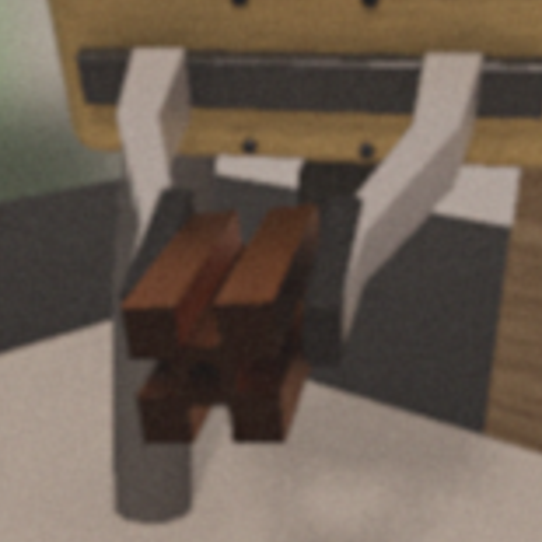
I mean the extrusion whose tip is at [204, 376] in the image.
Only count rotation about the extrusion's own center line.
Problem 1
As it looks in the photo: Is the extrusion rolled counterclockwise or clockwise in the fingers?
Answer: counterclockwise
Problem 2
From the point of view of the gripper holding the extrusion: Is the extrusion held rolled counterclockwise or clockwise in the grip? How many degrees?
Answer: 7 deg clockwise
